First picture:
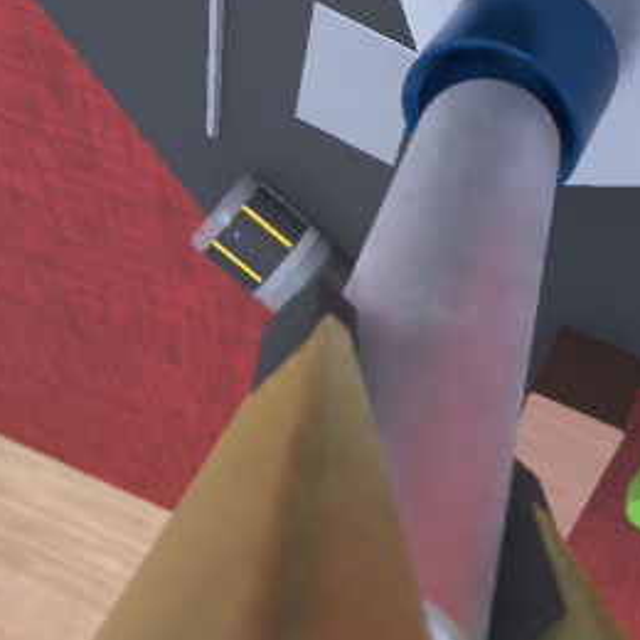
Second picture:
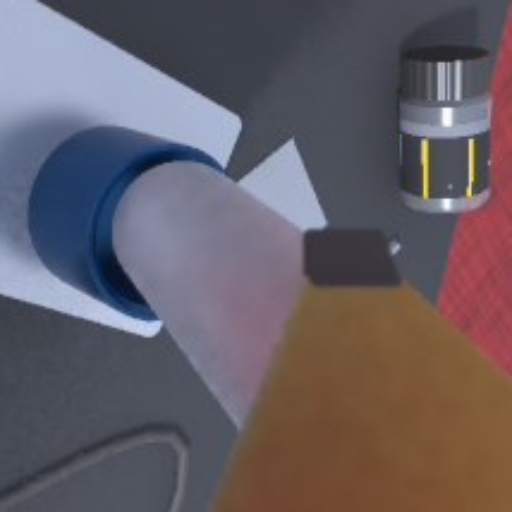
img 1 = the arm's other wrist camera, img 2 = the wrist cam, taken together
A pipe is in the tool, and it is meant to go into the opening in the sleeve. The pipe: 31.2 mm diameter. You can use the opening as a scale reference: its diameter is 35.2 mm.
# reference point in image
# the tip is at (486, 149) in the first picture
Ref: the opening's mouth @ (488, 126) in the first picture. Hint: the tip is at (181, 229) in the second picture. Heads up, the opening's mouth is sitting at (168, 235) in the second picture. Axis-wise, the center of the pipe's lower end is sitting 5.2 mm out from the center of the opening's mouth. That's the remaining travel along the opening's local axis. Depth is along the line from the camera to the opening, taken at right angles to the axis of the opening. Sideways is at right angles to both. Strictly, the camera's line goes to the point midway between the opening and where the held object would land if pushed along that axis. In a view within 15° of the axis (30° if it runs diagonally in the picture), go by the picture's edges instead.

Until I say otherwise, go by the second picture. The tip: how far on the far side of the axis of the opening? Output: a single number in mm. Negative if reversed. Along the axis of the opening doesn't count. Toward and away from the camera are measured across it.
-1.1
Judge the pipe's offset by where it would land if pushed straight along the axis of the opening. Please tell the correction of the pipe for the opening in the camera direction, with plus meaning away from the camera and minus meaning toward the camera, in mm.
+1.1 mm
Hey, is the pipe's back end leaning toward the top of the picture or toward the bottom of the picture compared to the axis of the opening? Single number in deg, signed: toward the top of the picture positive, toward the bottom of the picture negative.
-9
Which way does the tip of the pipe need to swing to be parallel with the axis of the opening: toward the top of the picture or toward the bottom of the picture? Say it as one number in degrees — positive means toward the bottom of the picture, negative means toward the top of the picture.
9
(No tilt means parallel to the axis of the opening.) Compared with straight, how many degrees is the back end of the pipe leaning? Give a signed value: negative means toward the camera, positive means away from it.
-17°
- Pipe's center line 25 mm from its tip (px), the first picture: (470, 205)
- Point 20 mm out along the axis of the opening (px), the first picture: (452, 183)
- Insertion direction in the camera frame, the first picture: [0.41, -0.71, 0.57]
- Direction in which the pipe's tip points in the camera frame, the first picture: [0.18, -0.59, 0.79]
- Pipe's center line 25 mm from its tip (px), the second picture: (214, 262)
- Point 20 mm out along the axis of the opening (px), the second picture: (221, 256)
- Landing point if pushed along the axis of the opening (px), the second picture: (168, 224)
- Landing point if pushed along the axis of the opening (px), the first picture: (495, 135)
